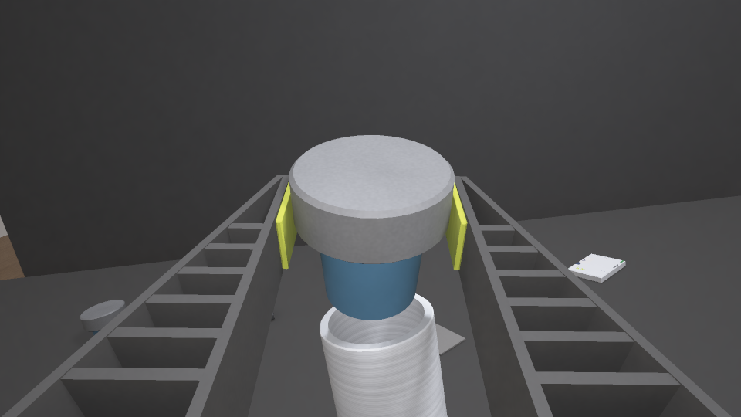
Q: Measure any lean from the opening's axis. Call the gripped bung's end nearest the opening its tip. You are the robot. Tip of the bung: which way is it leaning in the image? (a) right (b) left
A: b

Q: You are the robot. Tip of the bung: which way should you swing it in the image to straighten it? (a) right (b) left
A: a

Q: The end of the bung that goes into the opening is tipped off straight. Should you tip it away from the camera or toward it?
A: toward

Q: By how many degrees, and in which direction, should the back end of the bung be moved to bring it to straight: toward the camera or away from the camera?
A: 19.3°, away from the camera
